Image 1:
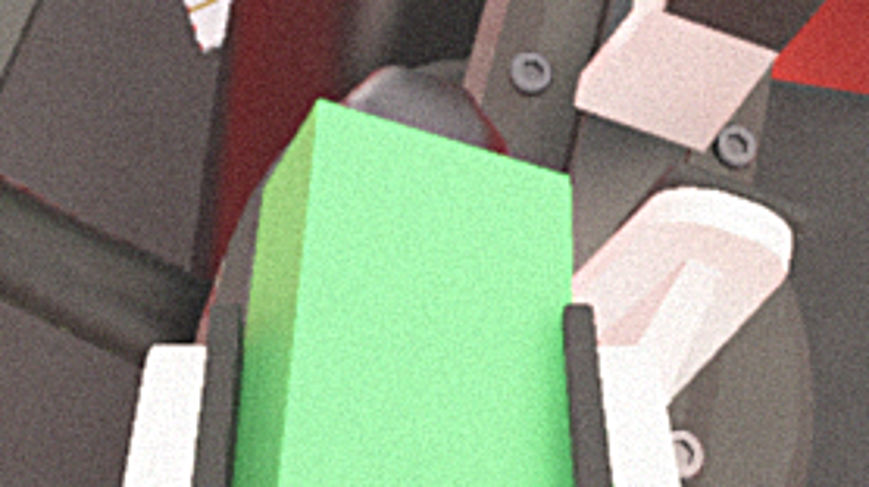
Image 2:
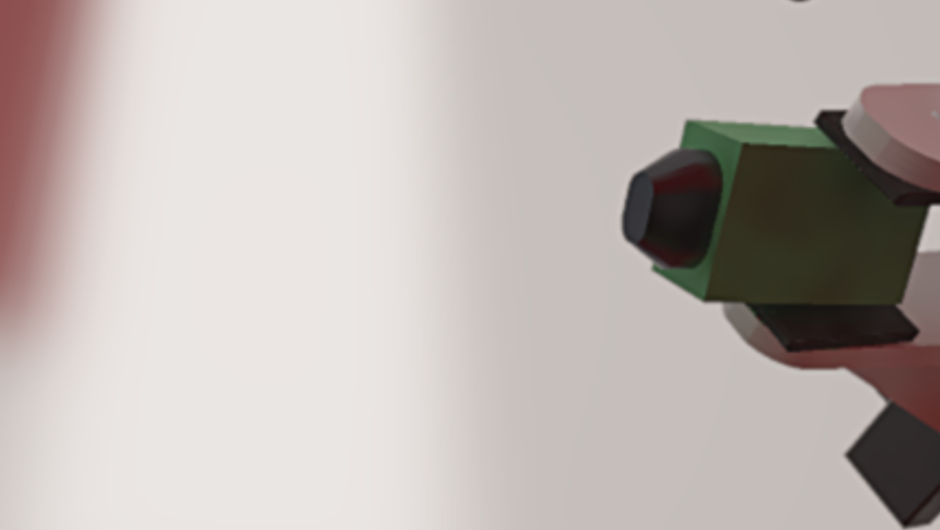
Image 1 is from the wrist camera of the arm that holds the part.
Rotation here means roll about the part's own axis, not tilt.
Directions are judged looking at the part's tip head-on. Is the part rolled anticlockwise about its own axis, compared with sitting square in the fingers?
yes
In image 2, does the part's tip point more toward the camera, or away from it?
toward
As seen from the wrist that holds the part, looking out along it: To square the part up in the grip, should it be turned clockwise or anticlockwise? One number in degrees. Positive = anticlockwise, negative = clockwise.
23
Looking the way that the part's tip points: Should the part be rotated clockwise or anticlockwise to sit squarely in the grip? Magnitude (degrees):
anticlockwise, 23 degrees
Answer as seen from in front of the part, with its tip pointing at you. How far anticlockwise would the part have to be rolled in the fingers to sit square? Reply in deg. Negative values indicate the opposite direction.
-23
